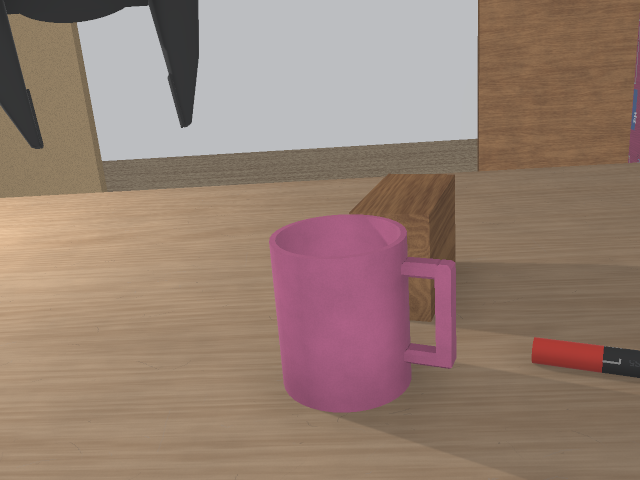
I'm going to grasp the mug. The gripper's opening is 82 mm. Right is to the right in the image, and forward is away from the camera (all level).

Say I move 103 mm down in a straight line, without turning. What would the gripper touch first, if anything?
Nothing
